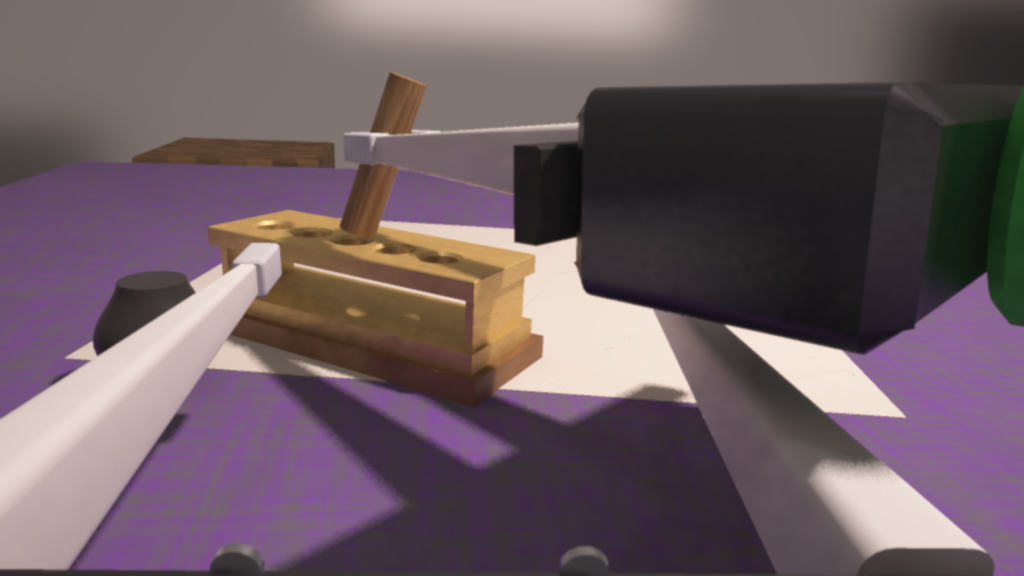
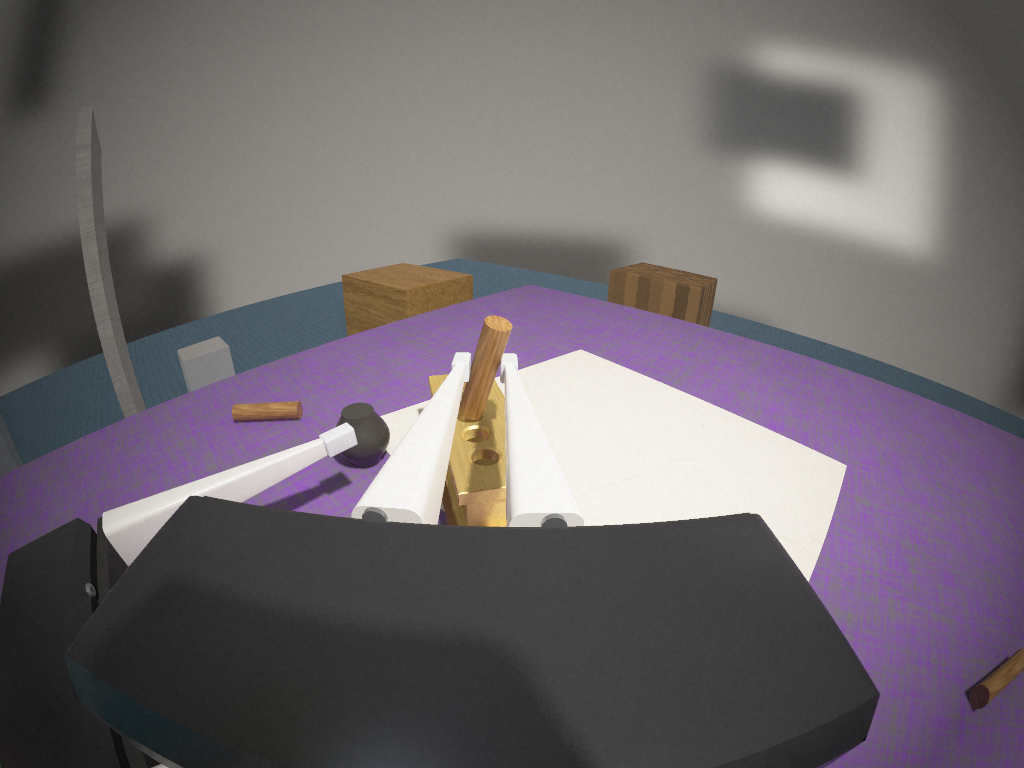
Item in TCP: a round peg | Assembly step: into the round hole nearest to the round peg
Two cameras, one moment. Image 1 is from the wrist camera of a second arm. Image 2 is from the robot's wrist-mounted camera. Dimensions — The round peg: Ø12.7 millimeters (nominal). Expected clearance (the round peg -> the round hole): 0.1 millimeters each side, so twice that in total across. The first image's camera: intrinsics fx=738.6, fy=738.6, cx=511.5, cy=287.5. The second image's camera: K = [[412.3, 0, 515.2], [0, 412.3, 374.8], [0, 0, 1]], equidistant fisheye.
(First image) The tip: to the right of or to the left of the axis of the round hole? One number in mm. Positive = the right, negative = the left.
+1.8
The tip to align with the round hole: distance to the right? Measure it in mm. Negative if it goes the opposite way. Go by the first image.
-1.8
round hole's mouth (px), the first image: (351, 240)
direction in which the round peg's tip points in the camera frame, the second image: [-0.29, 0.76, 0.58]
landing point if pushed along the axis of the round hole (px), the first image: (357, 240)
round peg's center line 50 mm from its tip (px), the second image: (496, 331)
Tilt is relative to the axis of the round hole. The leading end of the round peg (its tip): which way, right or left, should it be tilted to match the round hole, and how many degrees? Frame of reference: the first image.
Right, 18.5°
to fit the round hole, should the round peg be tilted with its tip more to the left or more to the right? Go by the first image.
right
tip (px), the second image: (471, 411)
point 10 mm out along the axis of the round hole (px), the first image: (351, 211)
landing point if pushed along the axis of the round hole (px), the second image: (471, 416)
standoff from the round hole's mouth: 3.4 mm
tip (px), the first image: (357, 231)
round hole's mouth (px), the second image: (469, 415)
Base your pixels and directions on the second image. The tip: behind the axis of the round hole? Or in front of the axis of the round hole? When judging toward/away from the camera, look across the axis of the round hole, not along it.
in front
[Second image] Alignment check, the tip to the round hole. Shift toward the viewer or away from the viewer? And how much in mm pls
away, 2.0 mm
